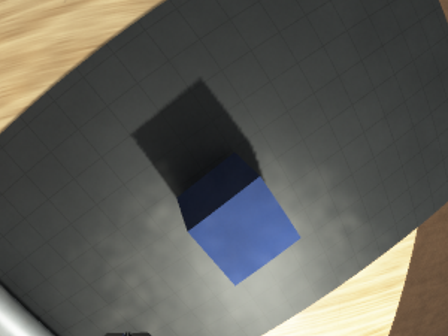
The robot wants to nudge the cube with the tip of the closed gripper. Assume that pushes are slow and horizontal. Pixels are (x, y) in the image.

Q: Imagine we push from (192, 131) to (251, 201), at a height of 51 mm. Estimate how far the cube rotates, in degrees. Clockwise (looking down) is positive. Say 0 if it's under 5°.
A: 26
